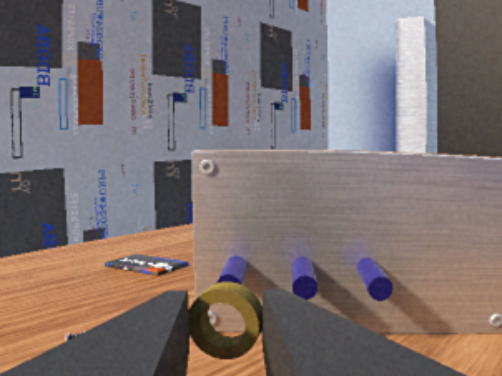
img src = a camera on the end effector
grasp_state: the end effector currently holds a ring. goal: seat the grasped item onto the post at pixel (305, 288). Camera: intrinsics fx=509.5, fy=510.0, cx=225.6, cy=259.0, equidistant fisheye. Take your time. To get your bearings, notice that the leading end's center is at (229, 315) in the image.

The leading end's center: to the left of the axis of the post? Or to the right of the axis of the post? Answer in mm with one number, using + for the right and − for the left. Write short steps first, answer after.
Leading end at (229, 315), post at (305, 288)
Gap along the axis ≈ 23.0 mm
Pushed straight on, it lands at (237, 290)
Its miss has a component of 66.8 px to the left
Scale that way ≈ 3.36 px/mm
Offset = 66.8 / 3.36 = 19.9 mm
So: -19.9
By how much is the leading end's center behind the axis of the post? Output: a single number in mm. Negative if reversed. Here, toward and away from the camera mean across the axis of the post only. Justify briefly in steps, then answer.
Leading end at (229, 315), post at (305, 288)
Gap along the axis ≈ 23.0 mm
Pushed straight on, it lands at (237, 290)
Its miss has a component of 9.0 px away from the viewer
Scale that way ≈ 3.23 px/mm
Offset = 9.0 / 3.23 = 2.8 mm
So: +2.8
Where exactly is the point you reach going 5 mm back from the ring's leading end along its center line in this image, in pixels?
(224, 322)
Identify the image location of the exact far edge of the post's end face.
(303, 300)
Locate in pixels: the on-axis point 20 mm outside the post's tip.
(308, 309)
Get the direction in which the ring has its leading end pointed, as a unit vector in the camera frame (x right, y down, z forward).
[0.25, -0.21, 0.94]
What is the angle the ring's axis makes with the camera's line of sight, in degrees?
24°
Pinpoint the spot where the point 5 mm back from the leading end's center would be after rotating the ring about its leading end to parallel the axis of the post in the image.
(227, 322)
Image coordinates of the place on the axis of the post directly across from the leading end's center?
(308, 312)
